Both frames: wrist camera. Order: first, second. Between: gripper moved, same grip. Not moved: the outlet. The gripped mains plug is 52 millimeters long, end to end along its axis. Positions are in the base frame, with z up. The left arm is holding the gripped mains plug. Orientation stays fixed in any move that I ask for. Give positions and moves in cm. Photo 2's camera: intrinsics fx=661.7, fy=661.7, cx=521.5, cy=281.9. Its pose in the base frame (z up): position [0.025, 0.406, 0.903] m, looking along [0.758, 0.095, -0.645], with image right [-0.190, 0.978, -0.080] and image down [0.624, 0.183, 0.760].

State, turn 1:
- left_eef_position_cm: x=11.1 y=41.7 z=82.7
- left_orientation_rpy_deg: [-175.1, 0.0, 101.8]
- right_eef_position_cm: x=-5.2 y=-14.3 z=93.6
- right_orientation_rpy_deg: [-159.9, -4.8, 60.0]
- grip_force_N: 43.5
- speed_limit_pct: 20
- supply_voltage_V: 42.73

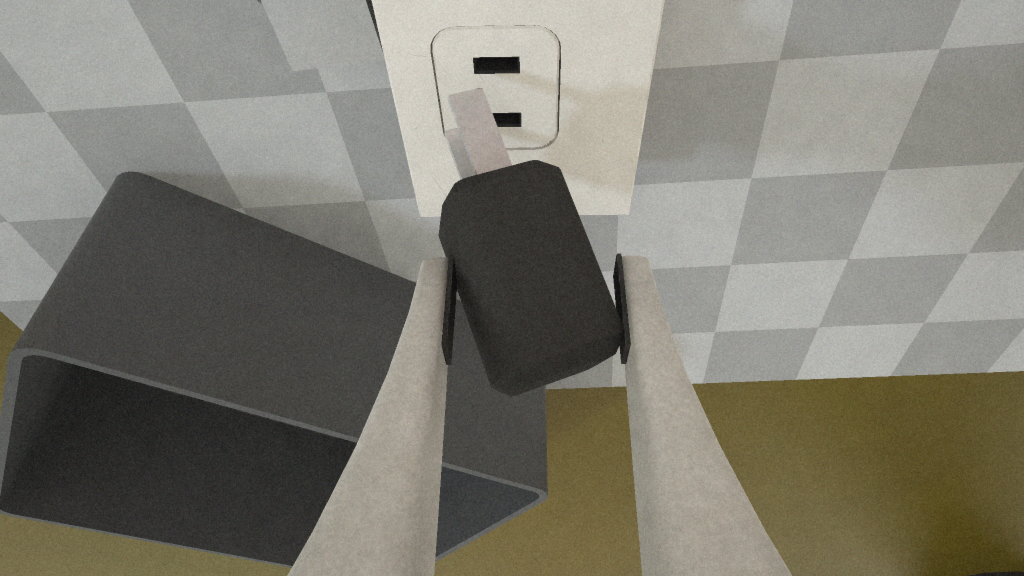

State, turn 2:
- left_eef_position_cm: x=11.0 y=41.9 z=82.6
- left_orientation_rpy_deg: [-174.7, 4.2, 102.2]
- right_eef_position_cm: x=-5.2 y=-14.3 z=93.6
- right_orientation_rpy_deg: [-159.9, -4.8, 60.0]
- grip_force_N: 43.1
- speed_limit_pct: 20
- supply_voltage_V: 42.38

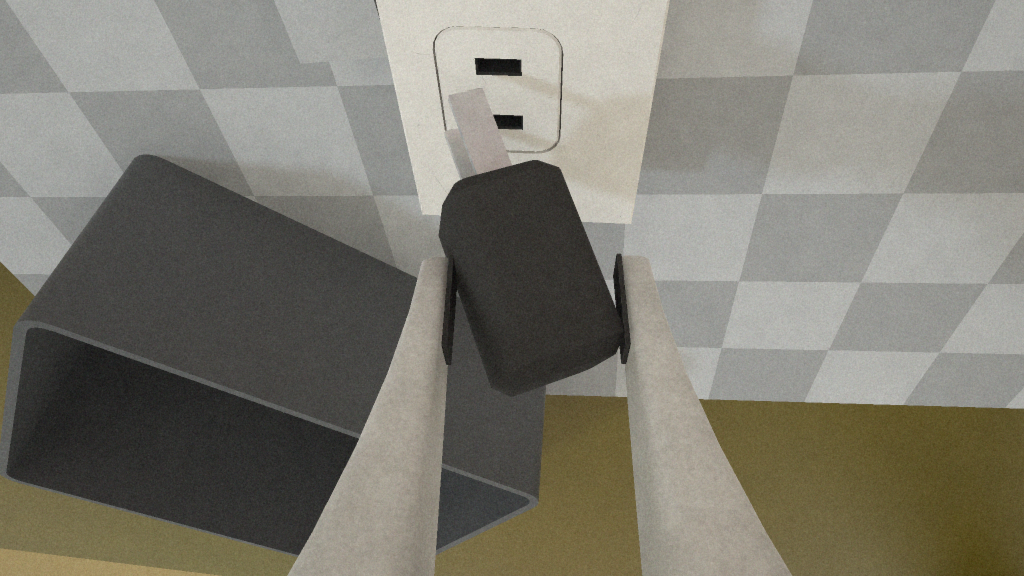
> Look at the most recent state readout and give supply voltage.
42.38 V
